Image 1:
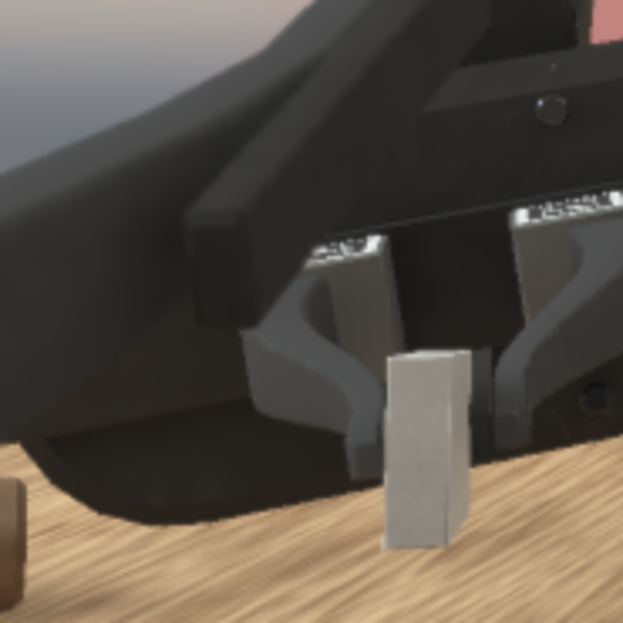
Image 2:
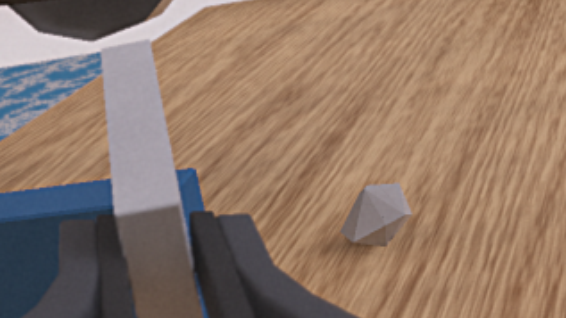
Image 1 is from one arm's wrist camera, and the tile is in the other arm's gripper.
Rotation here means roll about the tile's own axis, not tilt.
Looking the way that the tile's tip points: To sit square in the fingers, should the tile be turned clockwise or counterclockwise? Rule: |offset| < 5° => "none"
clockwise
